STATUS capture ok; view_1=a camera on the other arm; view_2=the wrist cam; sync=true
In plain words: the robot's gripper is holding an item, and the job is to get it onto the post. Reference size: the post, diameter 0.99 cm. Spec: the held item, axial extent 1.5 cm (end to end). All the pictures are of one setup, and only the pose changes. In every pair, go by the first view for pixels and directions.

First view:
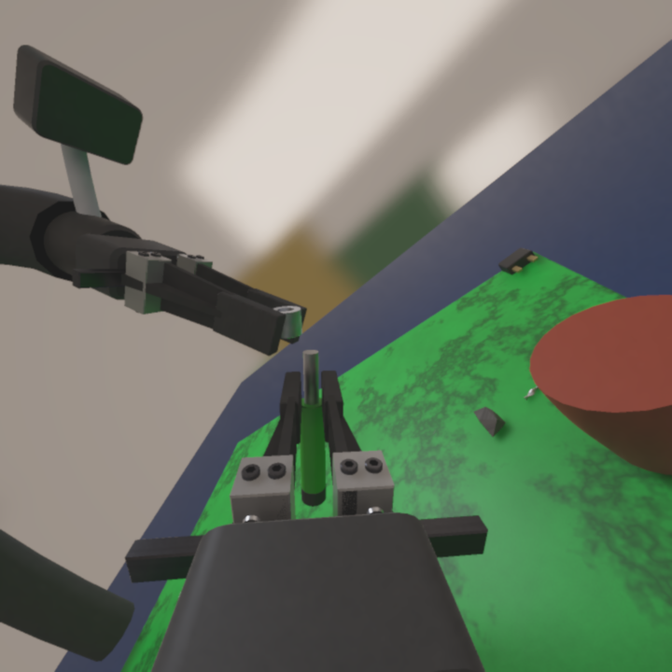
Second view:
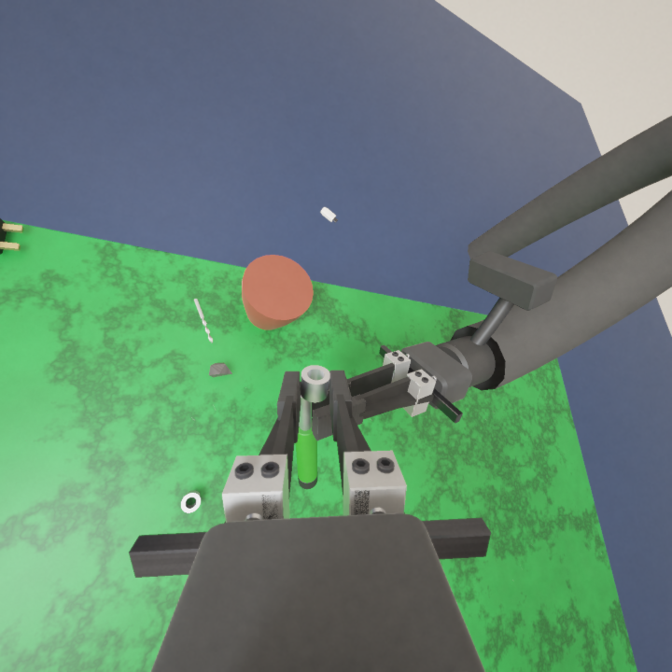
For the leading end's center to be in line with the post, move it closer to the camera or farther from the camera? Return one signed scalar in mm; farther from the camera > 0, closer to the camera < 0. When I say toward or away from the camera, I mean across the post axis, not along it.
+1
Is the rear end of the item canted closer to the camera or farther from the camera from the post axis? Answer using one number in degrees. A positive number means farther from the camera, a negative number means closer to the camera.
-5
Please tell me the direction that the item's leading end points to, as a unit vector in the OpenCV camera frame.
[0.03, 0.94, 0.33]

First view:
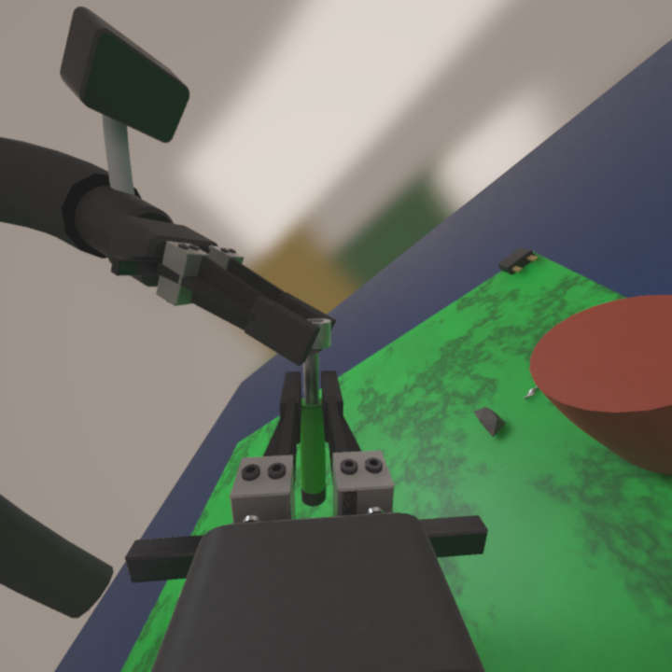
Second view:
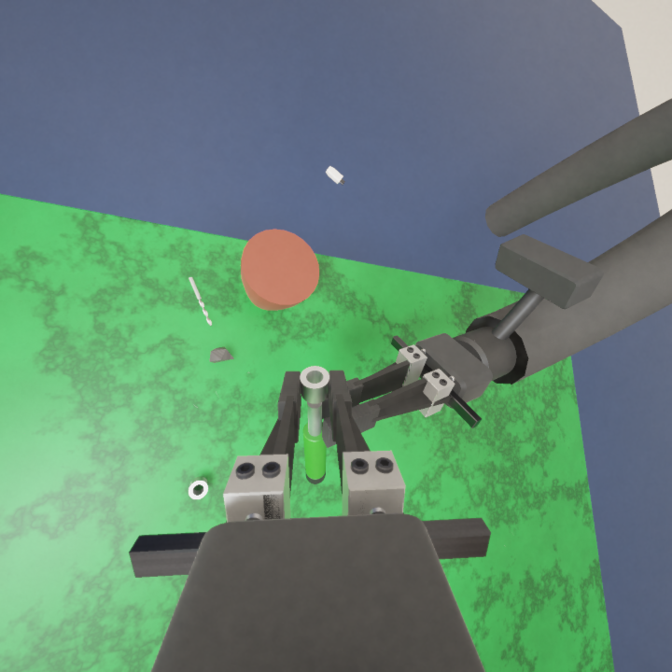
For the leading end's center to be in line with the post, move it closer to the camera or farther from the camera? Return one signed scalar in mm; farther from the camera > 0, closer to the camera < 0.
+2
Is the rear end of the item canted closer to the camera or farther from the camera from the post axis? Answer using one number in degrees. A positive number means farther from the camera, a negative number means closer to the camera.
0
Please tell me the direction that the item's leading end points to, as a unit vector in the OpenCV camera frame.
[0.00, 0.97, 0.24]

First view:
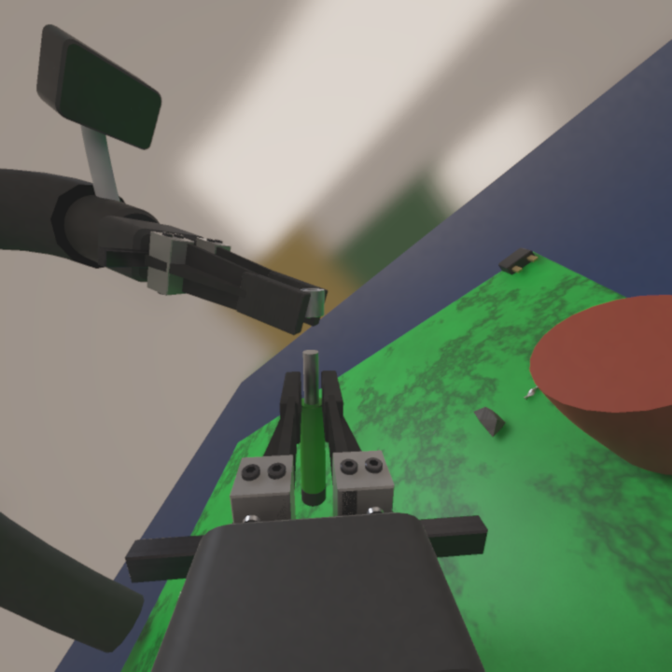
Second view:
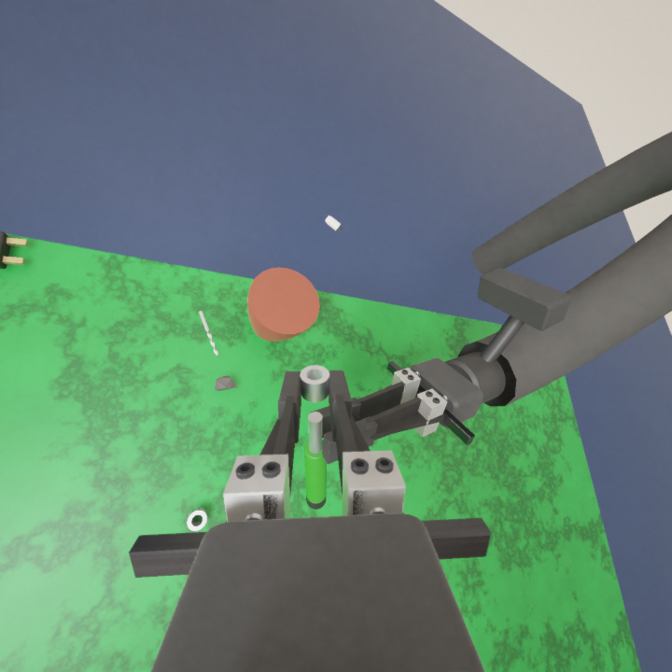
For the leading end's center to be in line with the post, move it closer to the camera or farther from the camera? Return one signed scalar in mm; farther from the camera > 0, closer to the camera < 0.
0
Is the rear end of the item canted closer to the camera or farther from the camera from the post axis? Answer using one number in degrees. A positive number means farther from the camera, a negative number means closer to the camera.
0
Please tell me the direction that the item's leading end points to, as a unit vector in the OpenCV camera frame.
[0.00, 0.97, 0.24]

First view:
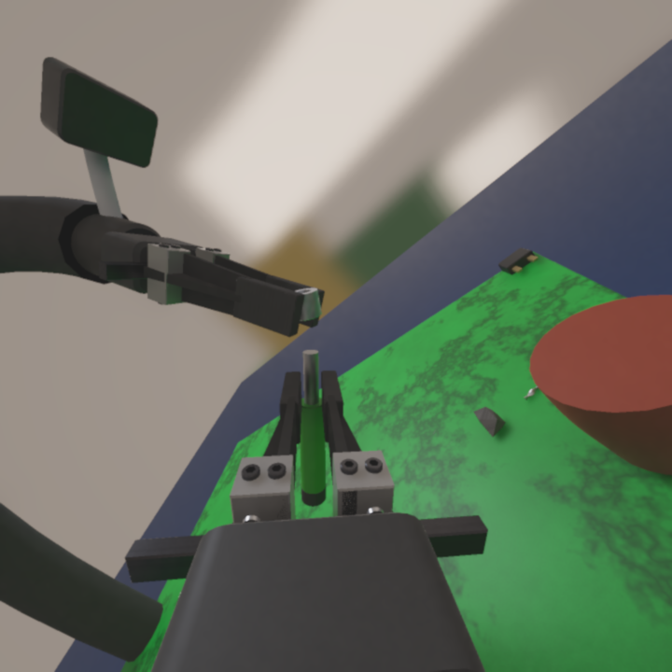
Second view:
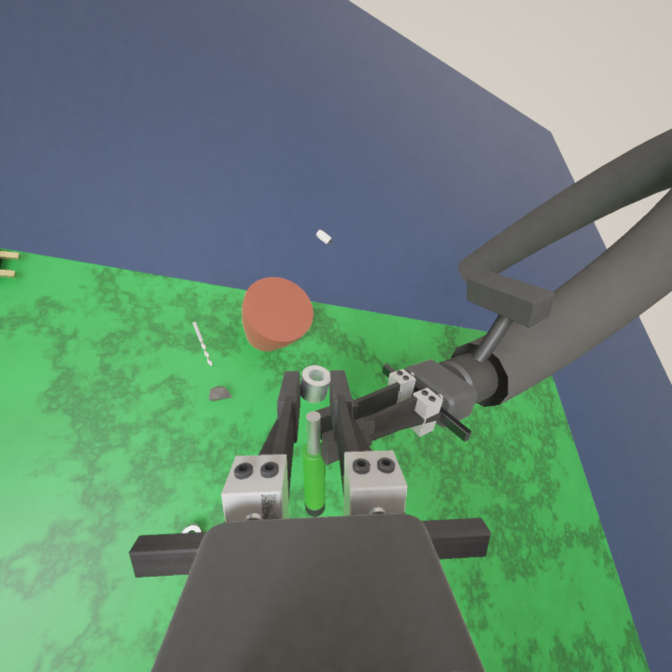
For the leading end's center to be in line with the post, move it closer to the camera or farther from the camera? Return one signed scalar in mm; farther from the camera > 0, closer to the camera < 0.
-1
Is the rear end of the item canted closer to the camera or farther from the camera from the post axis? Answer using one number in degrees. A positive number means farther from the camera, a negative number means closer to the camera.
-6
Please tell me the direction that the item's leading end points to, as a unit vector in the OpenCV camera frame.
[0.17, 0.92, 0.35]

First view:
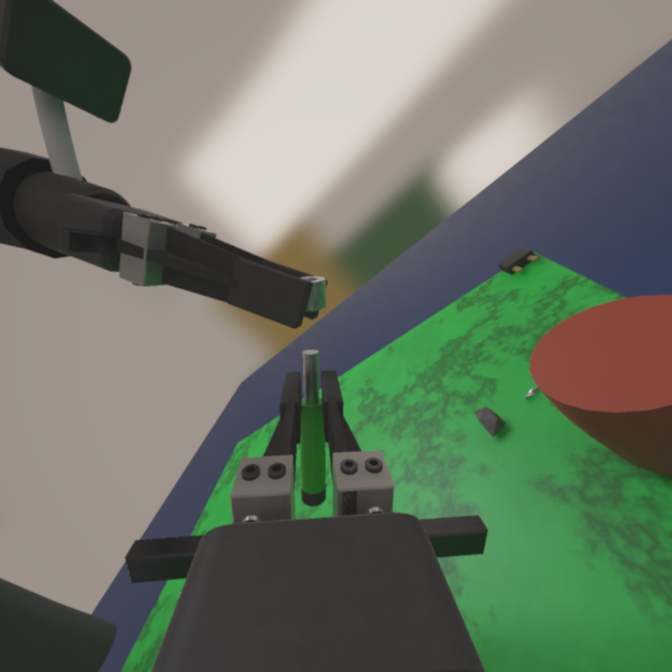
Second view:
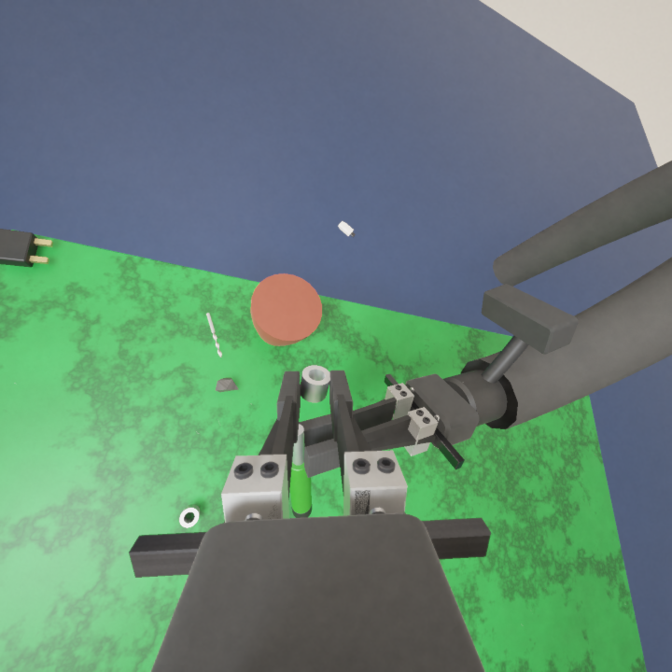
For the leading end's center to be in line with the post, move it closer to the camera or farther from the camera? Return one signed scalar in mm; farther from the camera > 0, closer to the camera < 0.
+13
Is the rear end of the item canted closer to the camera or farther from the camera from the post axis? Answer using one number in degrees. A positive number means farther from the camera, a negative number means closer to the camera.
-9
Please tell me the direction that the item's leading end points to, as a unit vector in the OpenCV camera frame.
[0.06, 0.92, 0.39]

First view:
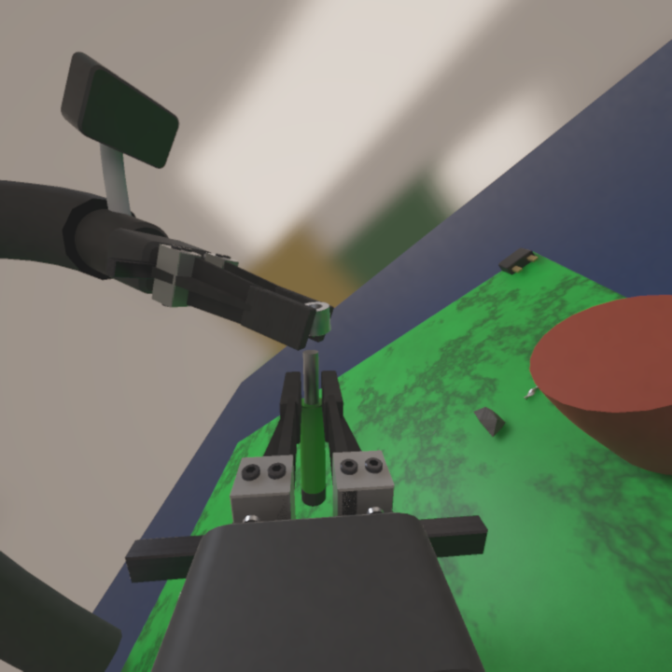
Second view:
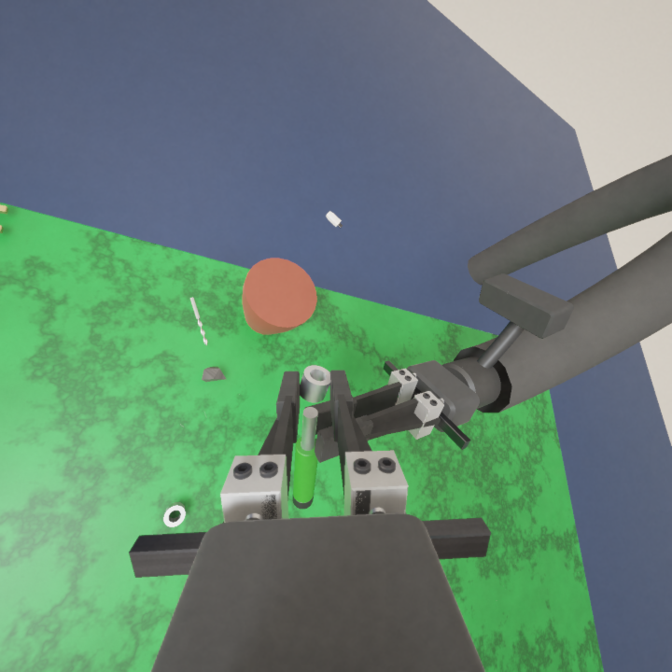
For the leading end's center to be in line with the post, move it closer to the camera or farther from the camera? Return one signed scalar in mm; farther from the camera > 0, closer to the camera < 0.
+1
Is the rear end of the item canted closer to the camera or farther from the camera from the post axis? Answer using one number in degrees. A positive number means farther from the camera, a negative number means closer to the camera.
-10
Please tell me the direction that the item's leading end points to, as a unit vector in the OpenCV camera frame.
[0.07, 0.91, 0.42]
